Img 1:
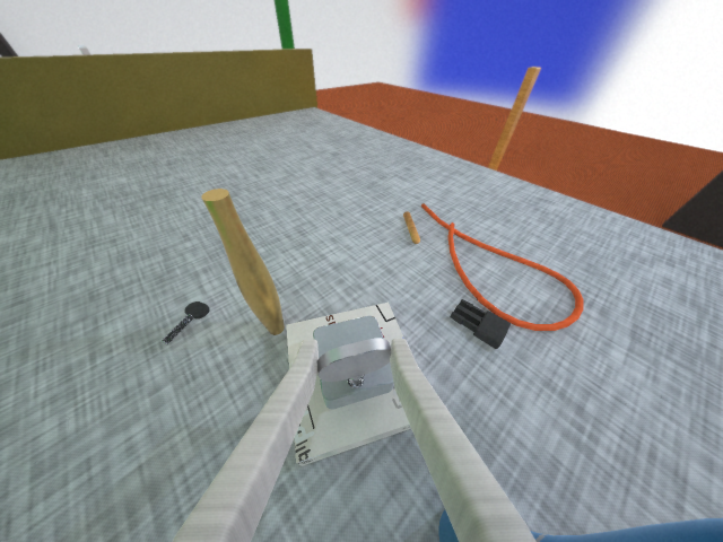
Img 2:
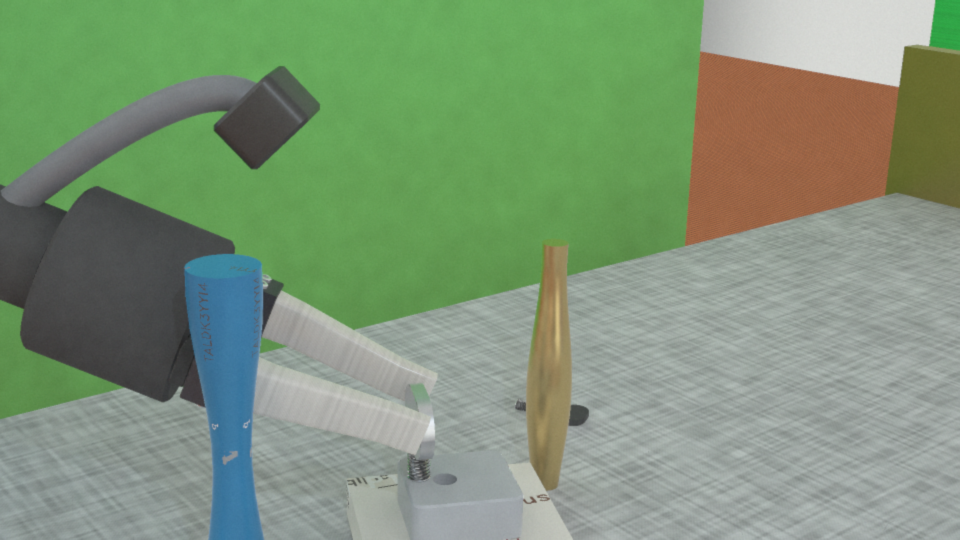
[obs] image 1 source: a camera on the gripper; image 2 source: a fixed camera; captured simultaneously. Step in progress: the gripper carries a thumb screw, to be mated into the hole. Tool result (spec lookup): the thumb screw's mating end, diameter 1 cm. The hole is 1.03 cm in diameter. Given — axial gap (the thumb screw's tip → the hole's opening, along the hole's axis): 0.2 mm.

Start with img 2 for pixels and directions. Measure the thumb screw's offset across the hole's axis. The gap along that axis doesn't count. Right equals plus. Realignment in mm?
11.0 mm
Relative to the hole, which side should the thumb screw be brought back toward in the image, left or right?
Right
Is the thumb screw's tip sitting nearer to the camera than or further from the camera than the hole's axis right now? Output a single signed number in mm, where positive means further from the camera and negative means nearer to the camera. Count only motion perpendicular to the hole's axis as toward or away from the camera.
1.4
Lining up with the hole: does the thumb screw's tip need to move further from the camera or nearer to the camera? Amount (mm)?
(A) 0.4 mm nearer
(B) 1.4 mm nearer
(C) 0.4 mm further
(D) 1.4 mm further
B
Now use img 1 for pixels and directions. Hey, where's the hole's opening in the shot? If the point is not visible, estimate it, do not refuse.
[356, 361]
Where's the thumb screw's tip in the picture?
[355, 379]
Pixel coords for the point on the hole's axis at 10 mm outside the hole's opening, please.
[356, 353]
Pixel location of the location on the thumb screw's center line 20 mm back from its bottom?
[355, 365]
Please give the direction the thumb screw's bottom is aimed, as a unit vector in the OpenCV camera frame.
[-0.02, 0.69, 0.72]
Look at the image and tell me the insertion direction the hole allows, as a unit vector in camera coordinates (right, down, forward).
[-0.02, 0.69, 0.72]
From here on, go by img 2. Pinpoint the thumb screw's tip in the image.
[418, 477]
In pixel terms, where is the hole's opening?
[444, 479]
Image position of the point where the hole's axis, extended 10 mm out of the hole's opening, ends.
[445, 457]
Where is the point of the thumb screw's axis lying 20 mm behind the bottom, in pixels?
[419, 434]
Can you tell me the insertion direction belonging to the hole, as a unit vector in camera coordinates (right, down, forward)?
[-0.02, 0.95, 0.32]
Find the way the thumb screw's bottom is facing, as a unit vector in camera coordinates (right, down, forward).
[-0.02, 0.95, 0.32]
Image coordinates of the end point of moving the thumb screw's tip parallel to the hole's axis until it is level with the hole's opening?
[418, 477]
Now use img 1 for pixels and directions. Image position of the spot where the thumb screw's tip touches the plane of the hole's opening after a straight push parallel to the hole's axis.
[355, 379]
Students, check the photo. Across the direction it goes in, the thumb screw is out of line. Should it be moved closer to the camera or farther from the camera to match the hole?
Farther
